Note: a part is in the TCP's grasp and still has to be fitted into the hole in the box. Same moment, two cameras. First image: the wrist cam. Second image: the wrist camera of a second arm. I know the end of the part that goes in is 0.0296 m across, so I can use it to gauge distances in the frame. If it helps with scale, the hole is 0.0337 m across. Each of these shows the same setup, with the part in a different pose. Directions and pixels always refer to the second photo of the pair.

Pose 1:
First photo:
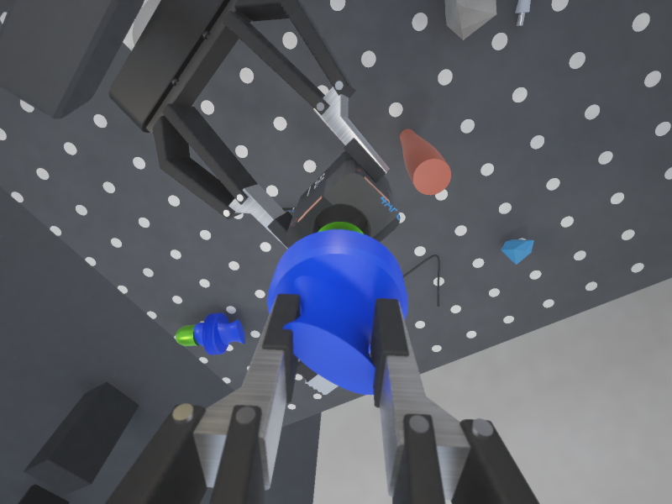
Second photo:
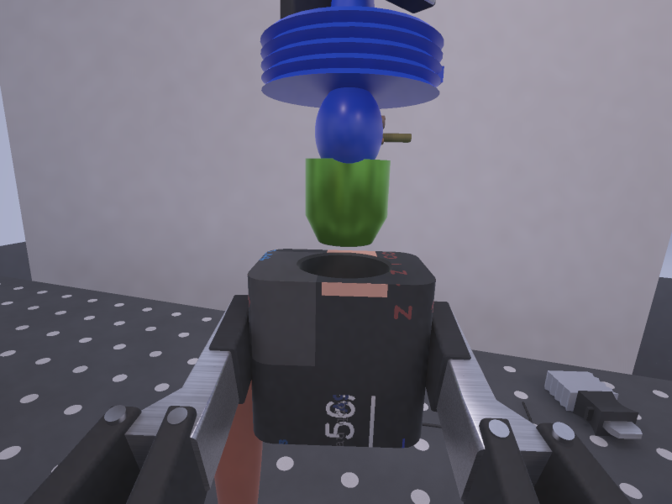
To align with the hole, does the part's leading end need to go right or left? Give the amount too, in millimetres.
0.0 mm

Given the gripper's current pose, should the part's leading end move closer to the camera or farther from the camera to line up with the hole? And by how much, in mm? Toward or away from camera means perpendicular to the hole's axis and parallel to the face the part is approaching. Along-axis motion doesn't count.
0.0 mm

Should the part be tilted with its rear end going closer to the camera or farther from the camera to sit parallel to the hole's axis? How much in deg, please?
0.0 degrees

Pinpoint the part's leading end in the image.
(345, 240)

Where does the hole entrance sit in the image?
(344, 263)

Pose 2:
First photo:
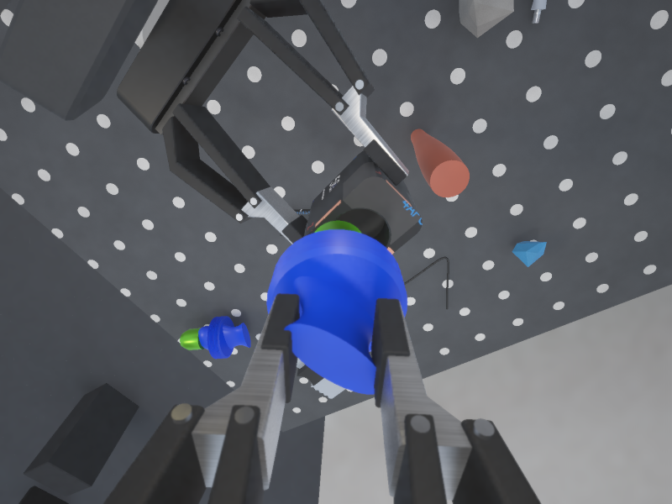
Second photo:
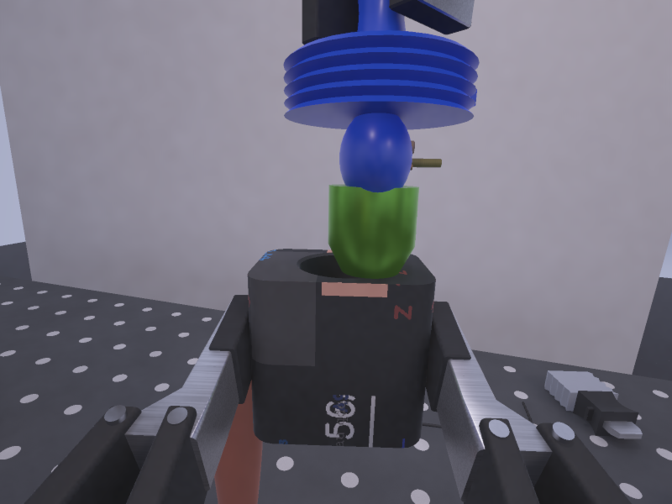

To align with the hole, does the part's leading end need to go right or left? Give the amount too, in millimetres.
9.2 mm left

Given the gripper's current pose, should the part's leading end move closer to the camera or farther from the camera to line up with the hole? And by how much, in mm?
8.4 mm farther

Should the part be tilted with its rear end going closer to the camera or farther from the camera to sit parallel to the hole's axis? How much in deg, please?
0.9 degrees closer

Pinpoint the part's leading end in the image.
(369, 270)

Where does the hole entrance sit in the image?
(344, 263)

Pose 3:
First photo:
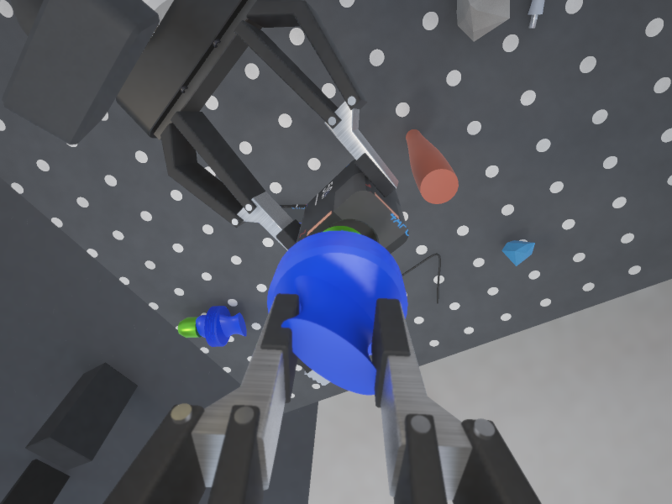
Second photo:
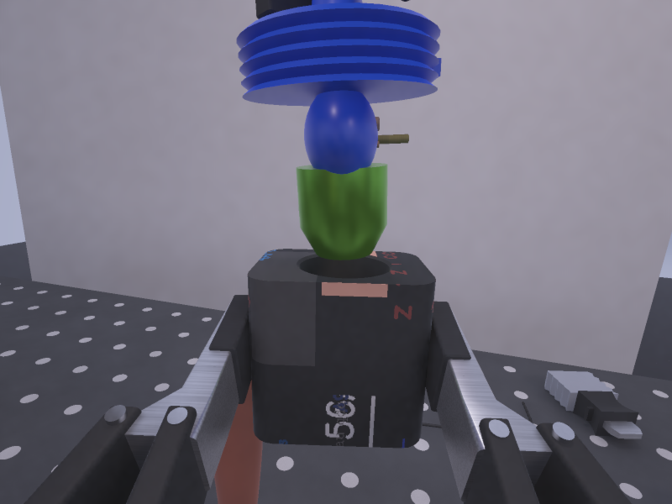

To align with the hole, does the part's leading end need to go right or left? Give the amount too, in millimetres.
0.3 mm right

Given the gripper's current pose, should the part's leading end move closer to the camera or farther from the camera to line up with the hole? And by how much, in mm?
7.3 mm farther

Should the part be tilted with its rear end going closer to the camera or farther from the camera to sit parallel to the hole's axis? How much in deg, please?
4.0 degrees farther

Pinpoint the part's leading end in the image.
(344, 250)

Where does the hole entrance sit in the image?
(344, 263)

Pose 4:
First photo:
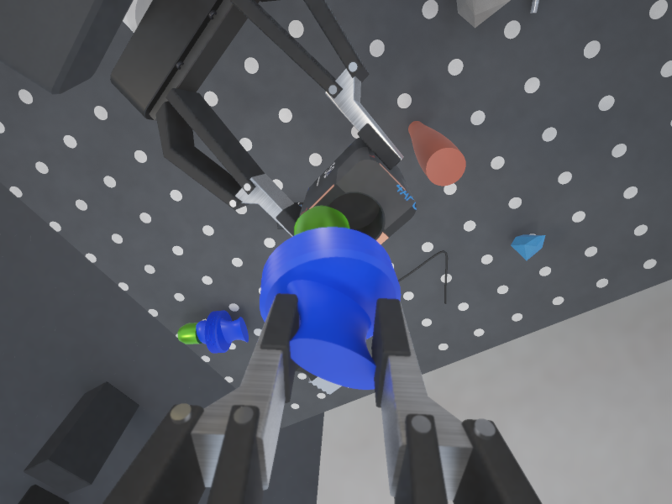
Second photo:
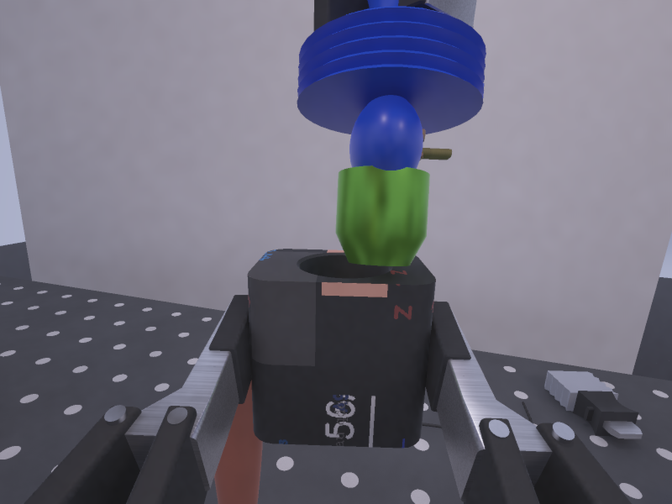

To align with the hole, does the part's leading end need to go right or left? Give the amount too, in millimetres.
12.0 mm left

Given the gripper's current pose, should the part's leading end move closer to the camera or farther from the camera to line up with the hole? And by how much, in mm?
14.0 mm farther

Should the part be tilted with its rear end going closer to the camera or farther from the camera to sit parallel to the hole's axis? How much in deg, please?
11.7 degrees closer

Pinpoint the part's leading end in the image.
(378, 263)

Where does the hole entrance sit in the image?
(344, 263)
